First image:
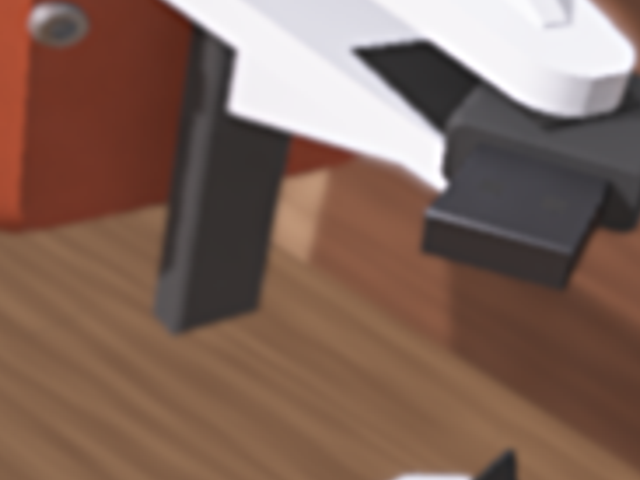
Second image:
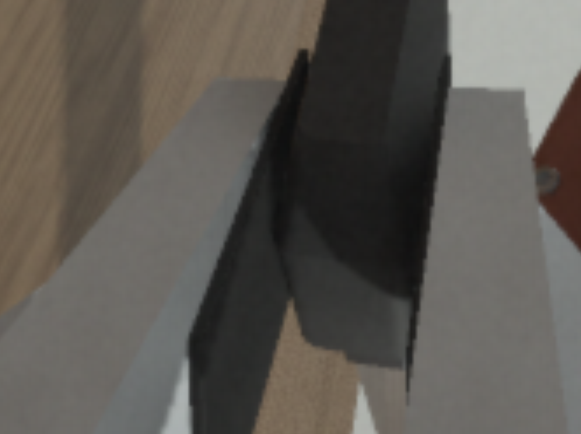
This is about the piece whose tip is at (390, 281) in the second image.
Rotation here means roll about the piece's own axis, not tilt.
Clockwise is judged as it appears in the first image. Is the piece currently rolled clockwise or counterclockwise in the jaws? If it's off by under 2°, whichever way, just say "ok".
Counterclockwise

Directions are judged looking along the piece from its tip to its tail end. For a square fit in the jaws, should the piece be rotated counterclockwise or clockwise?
Clockwise

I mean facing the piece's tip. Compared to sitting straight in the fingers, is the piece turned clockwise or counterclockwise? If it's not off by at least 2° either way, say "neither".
Counterclockwise
